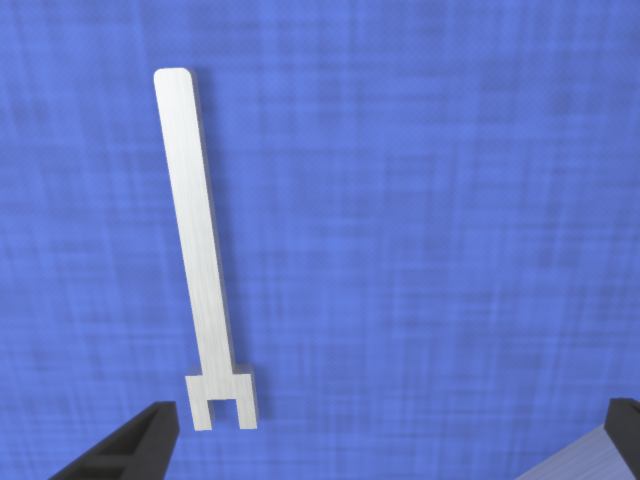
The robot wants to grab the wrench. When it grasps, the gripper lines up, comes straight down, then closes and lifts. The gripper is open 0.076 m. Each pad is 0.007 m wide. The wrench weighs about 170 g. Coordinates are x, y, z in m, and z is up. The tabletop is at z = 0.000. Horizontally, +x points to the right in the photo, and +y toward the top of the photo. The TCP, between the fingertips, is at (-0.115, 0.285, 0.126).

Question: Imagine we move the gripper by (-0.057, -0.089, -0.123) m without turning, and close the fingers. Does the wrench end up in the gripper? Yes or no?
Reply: Yes

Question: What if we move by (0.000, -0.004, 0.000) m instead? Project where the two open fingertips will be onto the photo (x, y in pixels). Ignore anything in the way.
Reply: (177, 431) and (600, 429)

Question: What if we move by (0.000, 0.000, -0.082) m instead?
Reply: (248, 246) and (475, 242)
